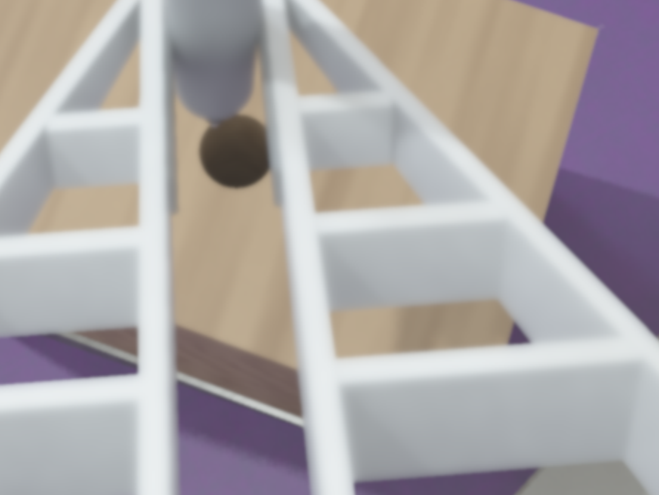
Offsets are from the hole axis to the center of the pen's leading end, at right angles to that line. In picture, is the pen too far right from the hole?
No
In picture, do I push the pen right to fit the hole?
Yes
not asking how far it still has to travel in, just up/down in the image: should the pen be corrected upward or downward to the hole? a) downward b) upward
b
